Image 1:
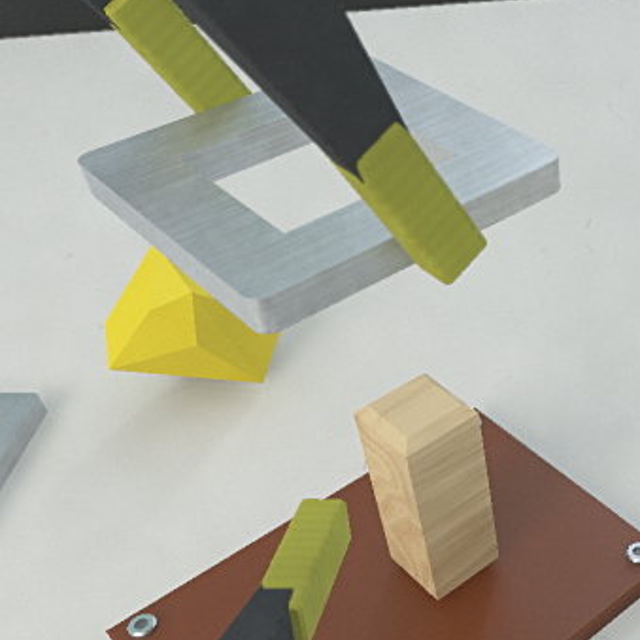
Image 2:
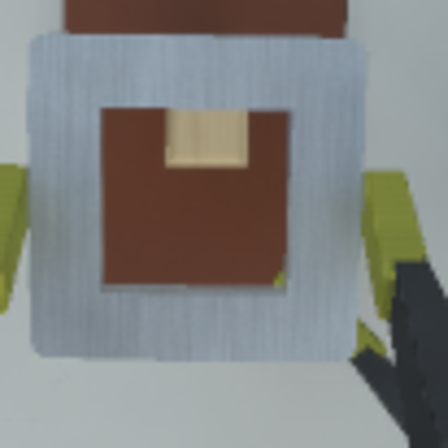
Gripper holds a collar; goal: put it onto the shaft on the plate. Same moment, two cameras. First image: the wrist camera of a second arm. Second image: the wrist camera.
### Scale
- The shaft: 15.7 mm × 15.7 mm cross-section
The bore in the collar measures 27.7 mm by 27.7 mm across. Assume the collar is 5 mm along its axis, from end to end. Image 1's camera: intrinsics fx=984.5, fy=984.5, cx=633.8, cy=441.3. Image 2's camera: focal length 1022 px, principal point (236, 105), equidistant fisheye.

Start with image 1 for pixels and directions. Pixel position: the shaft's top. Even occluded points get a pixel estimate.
(414, 404)
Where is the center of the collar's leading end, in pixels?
(327, 190)
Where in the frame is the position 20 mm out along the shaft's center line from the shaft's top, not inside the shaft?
(395, 313)
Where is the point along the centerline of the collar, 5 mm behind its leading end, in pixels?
(319, 158)
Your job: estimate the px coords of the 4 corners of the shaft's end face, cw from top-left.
(367, 404), (421, 374), (461, 404), (406, 437)
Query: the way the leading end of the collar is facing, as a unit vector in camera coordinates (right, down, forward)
[0.00, 0.71, 0.70]
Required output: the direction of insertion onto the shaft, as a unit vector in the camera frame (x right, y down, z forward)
[-0.01, 0.72, 0.70]
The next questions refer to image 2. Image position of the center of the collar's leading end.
(195, 197)
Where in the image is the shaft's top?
(207, 127)
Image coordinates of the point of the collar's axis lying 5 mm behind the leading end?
(194, 203)
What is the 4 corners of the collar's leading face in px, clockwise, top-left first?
(33, 32), (362, 38), (350, 350), (36, 345)
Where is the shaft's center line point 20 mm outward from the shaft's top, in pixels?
(207, 139)
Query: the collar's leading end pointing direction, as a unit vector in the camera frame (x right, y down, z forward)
[-0.03, -0.09, 1.00]
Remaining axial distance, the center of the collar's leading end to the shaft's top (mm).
43.9 mm
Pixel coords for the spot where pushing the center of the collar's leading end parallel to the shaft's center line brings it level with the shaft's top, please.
(197, 157)
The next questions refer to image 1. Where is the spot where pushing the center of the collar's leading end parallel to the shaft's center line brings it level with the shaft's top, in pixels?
(380, 416)
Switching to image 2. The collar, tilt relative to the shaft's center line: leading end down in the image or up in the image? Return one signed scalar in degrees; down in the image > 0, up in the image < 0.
0
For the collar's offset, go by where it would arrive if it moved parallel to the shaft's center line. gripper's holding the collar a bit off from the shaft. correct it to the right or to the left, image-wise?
to the right
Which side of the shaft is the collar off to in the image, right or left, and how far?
Left, 1.9 mm
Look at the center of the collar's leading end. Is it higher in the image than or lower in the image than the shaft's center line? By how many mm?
lower, 5.9 mm
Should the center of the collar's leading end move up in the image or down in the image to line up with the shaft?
up
